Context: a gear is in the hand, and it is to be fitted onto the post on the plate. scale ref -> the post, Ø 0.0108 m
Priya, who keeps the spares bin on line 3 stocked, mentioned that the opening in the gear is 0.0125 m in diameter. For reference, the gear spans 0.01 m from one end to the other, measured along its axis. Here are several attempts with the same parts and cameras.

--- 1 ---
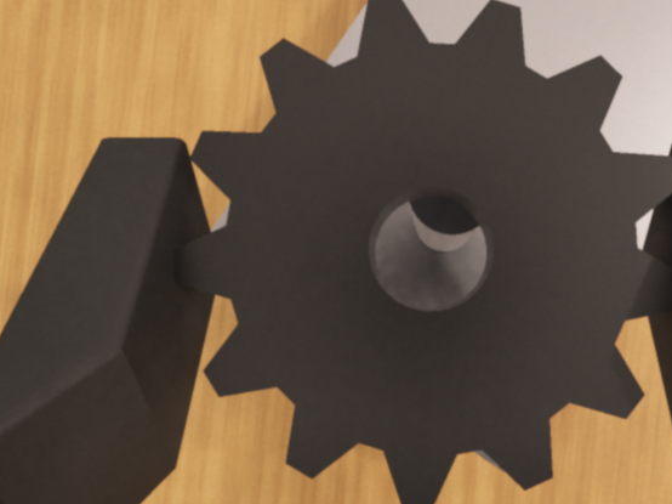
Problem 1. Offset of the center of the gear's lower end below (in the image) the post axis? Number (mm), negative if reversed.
7.9
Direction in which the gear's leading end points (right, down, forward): [0.00, 0.01, 1.00]

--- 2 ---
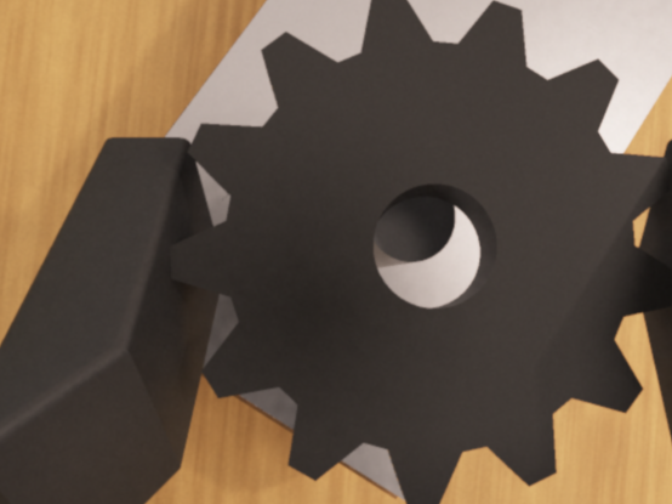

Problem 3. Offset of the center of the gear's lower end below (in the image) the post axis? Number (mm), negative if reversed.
4.4
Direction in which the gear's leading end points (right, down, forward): [-0.12, 0.04, 0.99]

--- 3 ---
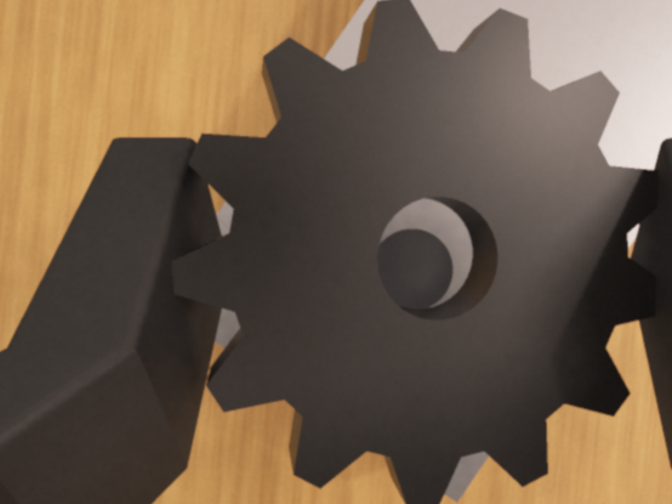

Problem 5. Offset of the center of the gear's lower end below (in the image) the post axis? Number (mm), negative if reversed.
-1.9
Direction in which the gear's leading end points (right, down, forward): [-0.21, -0.07, 0.97]

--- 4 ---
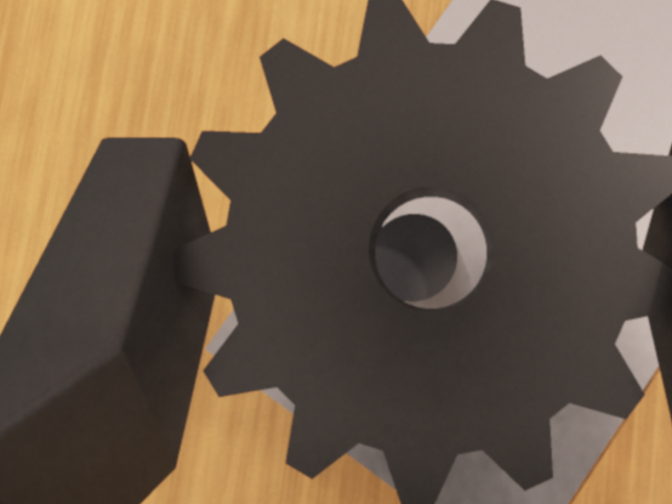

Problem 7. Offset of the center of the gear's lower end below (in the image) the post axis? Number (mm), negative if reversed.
0.9
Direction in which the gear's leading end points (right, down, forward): [0.00, 0.01, 1.00]

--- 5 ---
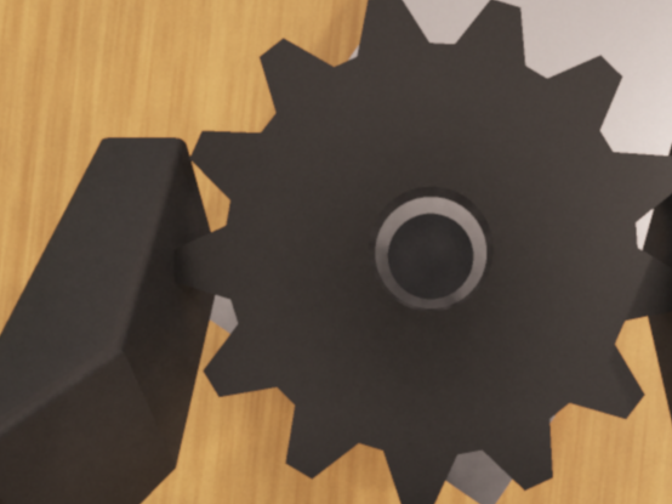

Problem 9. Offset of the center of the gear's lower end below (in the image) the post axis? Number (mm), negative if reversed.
0.0
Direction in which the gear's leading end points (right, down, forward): [0.00, 0.01, 1.00]

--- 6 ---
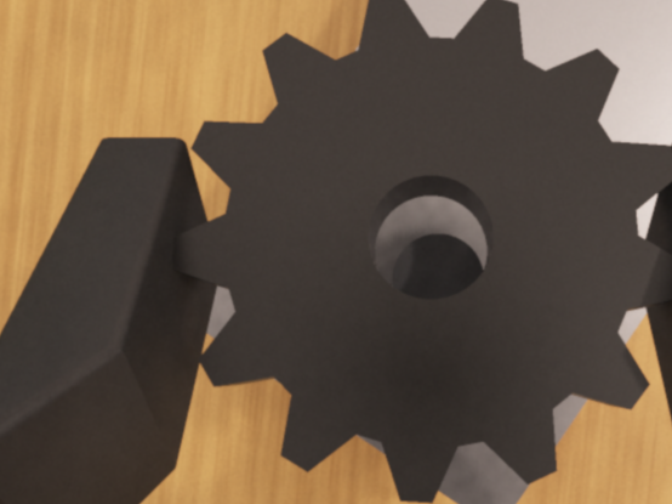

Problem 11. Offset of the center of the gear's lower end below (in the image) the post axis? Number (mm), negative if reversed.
-3.3
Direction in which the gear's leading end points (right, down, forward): [0.00, 0.11, 0.99]

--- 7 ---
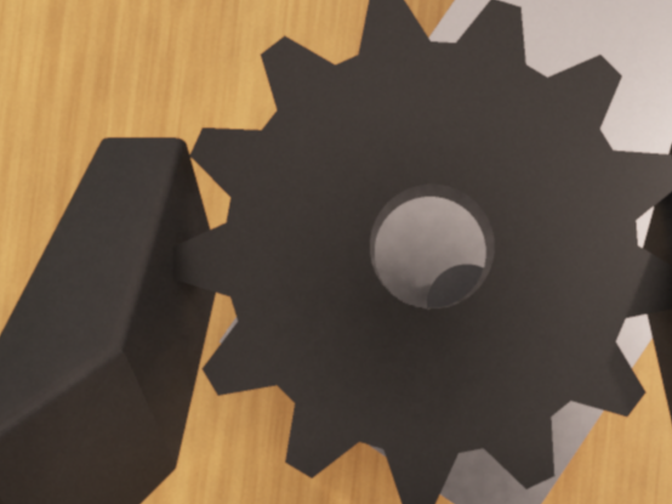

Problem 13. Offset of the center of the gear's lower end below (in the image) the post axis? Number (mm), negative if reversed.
-5.6
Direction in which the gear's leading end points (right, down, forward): [-0.02, 0.03, 1.00]

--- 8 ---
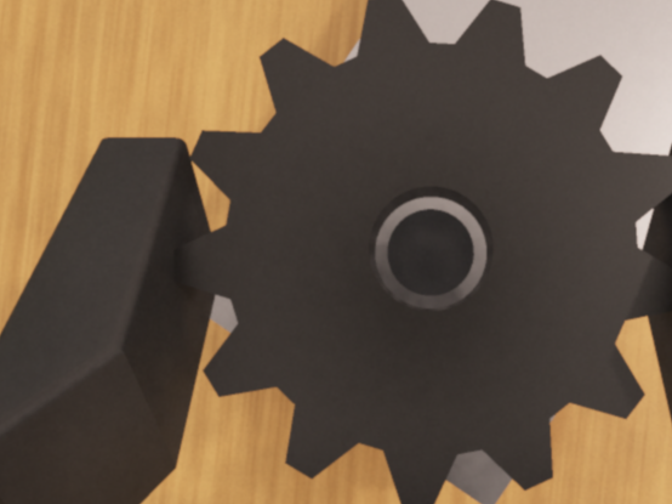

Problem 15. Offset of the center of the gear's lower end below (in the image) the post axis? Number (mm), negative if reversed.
0.4
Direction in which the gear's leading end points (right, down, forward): [0.00, 0.02, 1.00]
